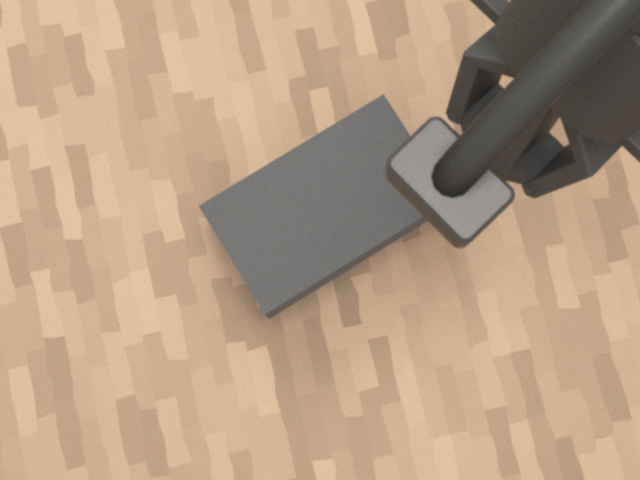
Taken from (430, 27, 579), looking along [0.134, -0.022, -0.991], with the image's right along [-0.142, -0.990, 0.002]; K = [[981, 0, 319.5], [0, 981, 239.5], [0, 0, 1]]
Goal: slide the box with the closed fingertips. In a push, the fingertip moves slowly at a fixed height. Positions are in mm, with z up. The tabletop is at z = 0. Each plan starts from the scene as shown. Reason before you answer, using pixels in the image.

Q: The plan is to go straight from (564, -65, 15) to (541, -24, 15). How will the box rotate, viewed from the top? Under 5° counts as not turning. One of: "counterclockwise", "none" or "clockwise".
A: Center of mass: (324, 209)
Path: (439, 124) to (377, 171)
The line of the push goes through the center of mass.
That leaves almost no lever to turn it.
Answer: none

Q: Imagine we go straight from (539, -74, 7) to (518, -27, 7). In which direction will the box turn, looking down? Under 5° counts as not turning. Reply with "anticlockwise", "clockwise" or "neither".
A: Center of mass: (324, 209)
Path: (460, 167) to (386, 212)
Looking along the push, its line passes 18 mm left of the center of mass.
Pushing on the left turns it clockwise.
Answer: clockwise
